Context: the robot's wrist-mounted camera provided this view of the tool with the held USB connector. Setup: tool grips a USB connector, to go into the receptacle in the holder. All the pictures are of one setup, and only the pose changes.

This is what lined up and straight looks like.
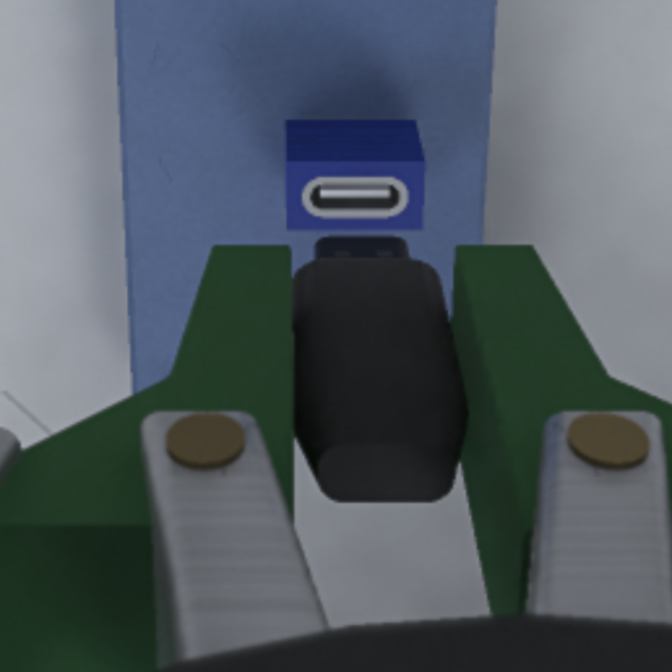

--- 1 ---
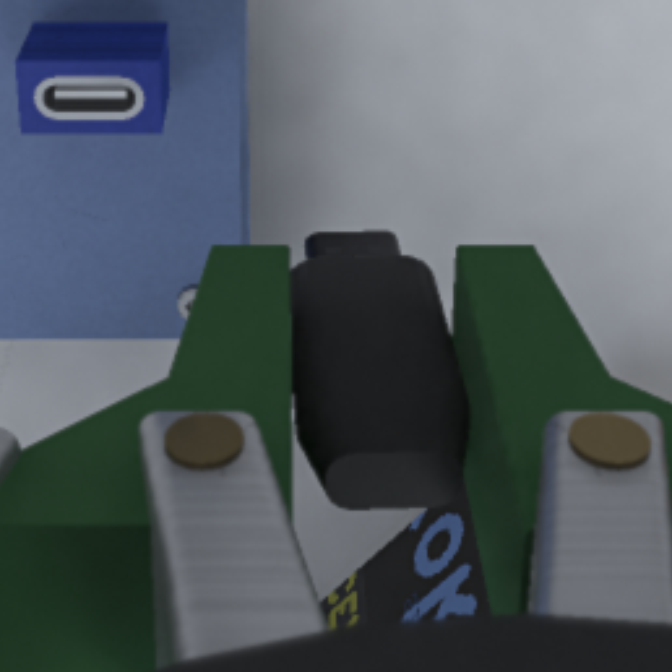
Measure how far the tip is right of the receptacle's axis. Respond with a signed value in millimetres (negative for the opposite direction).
24.6
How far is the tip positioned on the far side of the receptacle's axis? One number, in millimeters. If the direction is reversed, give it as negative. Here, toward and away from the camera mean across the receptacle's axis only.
7.2

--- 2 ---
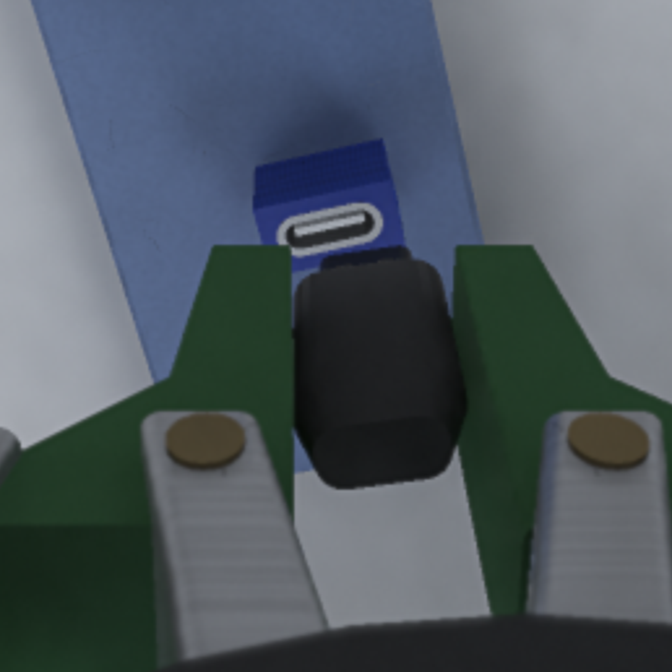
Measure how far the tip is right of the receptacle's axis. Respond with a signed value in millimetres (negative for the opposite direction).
3.0
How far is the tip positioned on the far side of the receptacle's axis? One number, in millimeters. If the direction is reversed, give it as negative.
-0.4

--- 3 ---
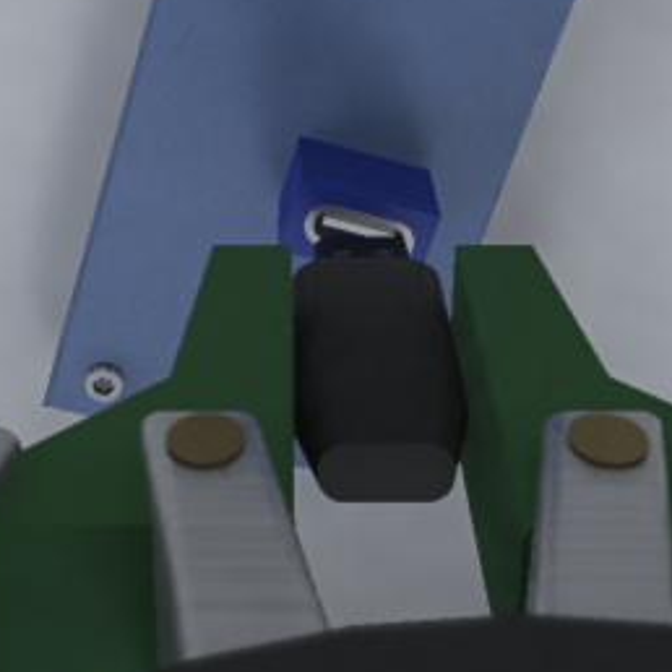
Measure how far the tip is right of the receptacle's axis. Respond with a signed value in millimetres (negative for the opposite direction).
0.0
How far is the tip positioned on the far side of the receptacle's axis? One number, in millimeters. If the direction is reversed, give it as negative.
-0.1

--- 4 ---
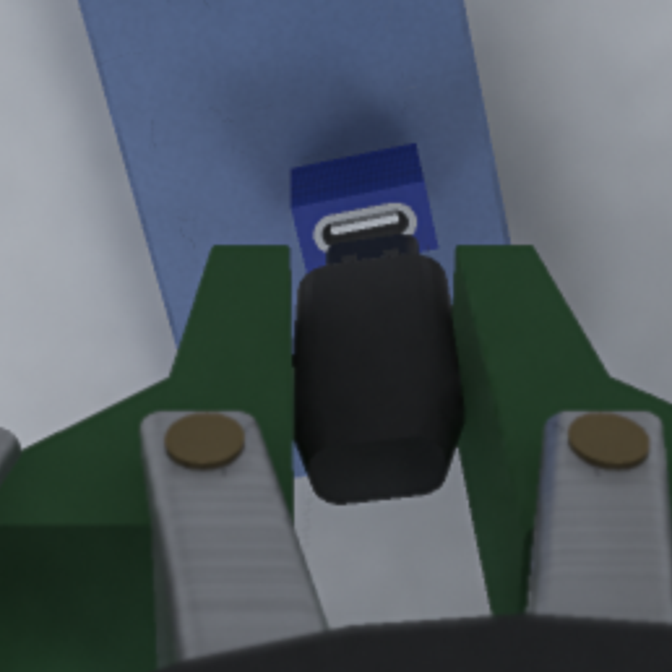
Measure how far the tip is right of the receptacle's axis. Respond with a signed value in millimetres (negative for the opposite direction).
0.4
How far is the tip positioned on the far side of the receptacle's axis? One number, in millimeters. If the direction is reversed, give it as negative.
-3.3

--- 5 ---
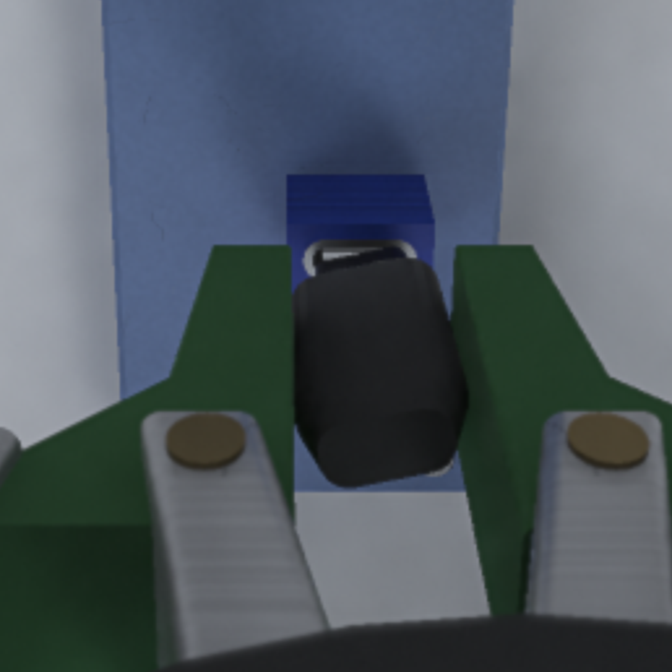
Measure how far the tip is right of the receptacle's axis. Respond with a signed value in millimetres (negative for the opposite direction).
0.0
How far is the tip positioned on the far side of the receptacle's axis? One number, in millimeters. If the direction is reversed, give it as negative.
0.0

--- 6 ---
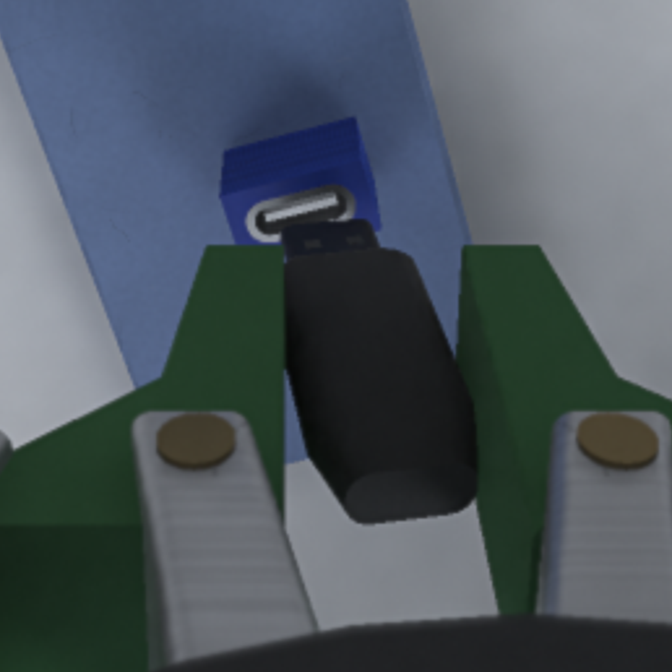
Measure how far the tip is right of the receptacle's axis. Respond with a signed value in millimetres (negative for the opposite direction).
2.1
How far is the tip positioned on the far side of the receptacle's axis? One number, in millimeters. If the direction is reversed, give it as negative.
0.2

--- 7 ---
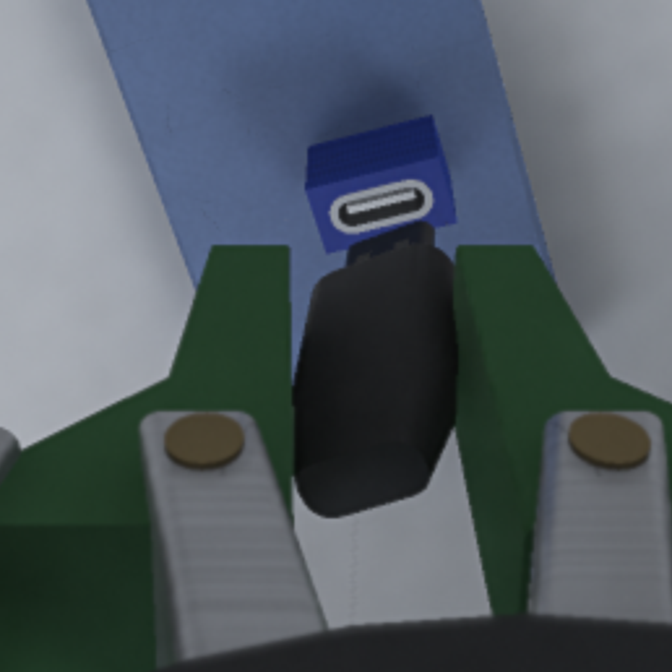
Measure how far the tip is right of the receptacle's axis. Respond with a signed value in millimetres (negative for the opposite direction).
0.8
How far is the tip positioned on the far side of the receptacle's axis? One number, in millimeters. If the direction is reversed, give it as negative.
-2.1
